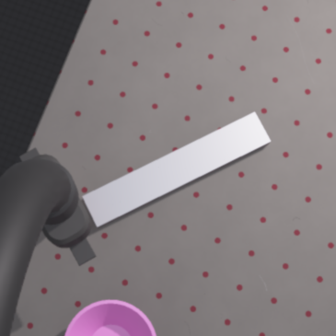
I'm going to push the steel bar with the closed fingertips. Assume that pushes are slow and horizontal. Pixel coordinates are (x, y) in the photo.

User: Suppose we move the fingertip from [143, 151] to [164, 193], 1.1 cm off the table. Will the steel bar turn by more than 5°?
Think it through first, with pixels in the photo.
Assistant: In the photo, it goes mostly down.
The center of mass is at [176, 169].
The push's line passes left of the center of mass.
Pushing down, left of the center of mass, turns it counterclockwise.
Answer: Yes
